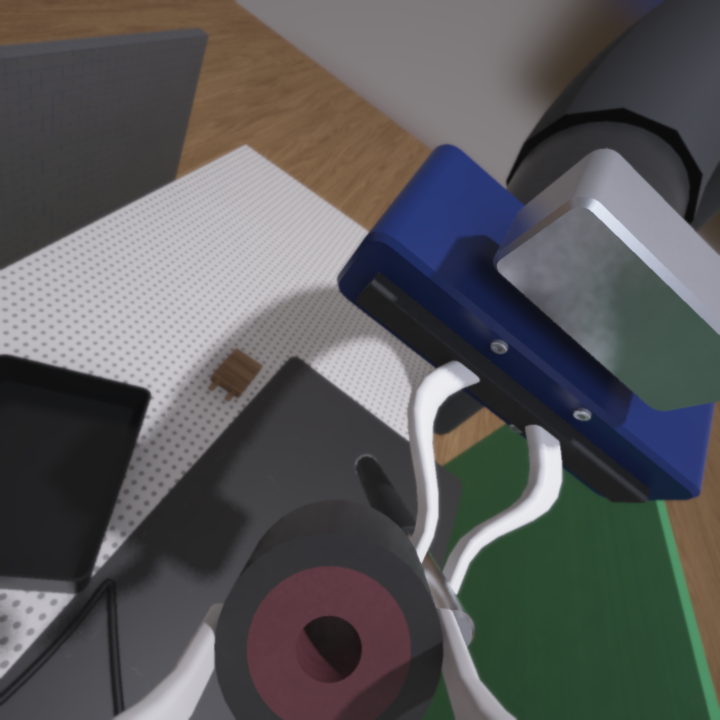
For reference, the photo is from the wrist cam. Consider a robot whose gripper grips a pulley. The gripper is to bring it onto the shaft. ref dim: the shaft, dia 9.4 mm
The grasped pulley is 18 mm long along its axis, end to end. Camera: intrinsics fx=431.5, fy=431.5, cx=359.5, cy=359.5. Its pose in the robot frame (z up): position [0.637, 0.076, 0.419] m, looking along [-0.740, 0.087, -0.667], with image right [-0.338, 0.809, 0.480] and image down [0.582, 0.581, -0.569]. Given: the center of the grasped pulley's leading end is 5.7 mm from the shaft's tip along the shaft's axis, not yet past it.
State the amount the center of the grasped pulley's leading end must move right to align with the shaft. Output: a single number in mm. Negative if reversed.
19.7
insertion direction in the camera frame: [-0.11, 0.01, 0.99]
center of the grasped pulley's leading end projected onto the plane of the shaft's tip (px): (333, 574)
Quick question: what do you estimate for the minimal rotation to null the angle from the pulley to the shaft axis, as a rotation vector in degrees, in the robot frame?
[-4, -3, 4]
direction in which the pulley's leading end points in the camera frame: [-0.01, 0.03, 1.00]
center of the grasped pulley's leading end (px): (335, 589)
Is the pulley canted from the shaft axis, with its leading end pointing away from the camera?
yes
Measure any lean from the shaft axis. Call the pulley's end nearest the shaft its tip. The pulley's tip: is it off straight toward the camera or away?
Away, by 3.1°.
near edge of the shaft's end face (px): (449, 618)
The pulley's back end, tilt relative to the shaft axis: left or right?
left
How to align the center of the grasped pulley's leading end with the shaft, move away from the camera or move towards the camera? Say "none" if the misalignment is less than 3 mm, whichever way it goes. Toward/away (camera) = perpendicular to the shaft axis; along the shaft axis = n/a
away
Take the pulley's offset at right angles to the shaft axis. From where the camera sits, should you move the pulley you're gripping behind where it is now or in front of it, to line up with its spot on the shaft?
Behind
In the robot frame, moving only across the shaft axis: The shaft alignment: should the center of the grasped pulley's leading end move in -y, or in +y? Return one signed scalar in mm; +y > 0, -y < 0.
28.9
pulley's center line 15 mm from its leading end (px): (330, 637)
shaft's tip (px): (454, 634)
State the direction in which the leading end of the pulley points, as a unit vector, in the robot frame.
[-0.72, 0.10, -0.69]
